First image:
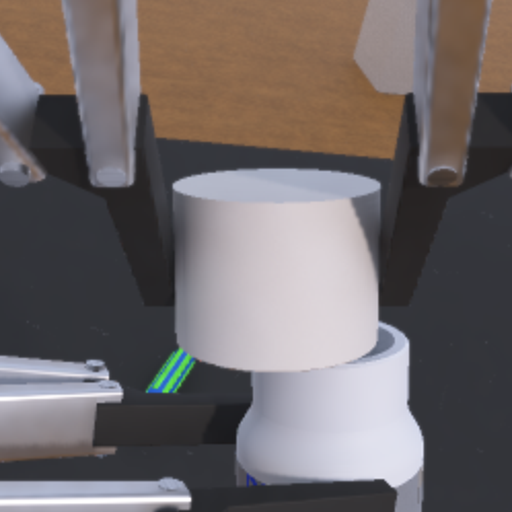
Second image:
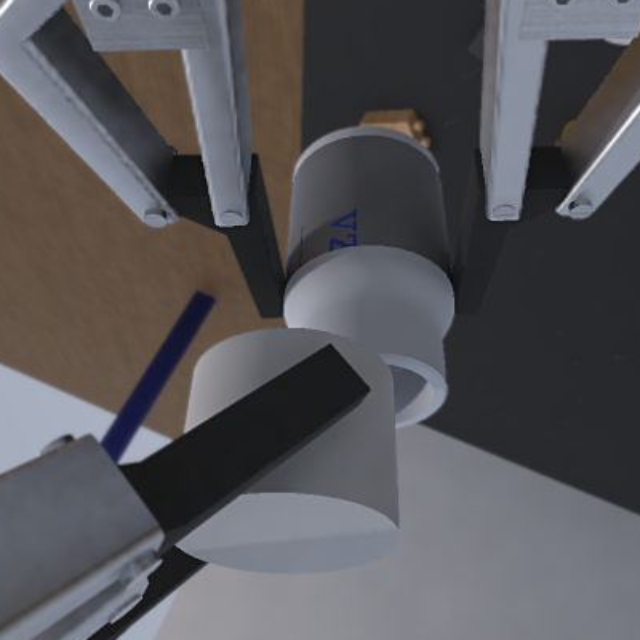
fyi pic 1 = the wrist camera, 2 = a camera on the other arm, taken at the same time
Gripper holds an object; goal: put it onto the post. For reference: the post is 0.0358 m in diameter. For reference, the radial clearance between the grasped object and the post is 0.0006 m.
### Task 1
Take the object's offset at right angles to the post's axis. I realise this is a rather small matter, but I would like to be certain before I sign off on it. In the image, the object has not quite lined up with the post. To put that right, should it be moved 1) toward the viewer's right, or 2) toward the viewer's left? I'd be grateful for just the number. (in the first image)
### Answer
1
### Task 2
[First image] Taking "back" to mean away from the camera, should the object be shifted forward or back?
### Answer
back
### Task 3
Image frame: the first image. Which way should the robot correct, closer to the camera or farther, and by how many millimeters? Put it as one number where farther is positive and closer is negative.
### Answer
+22.4 mm
